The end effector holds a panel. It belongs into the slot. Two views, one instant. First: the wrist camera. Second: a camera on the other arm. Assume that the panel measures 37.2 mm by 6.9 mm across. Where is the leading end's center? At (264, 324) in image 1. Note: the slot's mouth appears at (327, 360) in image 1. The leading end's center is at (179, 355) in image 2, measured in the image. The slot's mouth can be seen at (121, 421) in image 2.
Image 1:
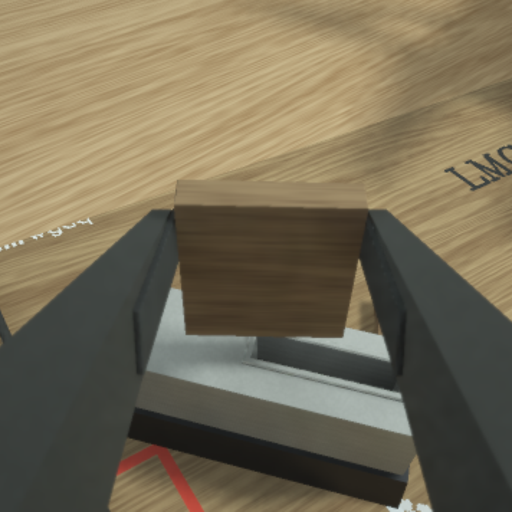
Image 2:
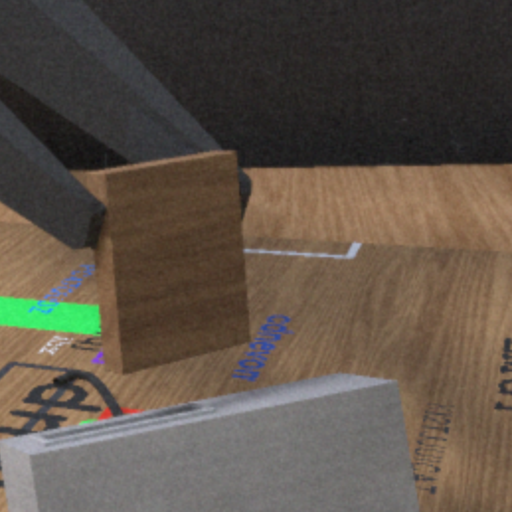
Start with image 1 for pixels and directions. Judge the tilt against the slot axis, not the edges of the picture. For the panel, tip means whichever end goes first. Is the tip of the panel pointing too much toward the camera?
Yes
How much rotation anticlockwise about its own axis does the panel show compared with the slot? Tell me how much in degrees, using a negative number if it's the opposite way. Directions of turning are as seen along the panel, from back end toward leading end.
13
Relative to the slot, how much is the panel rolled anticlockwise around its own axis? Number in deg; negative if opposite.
13
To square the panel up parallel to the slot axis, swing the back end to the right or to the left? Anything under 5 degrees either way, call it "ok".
ok
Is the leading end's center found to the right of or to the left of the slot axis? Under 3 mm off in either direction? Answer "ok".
left
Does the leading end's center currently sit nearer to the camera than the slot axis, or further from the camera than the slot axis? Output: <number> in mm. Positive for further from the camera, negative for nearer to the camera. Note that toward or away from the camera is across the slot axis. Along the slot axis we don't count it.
1.8
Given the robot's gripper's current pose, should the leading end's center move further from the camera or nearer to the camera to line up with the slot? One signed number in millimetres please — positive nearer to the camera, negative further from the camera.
1.8
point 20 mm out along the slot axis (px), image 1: (334, 326)
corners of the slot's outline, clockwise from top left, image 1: (257, 330), (404, 364), (400, 392), (250, 356)
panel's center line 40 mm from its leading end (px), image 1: (270, 211)
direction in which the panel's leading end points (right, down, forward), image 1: [-0.02, 0.73, 0.69]
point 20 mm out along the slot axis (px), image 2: (107, 333)
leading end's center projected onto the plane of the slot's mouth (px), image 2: (187, 408)
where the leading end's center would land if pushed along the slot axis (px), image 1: (264, 345)
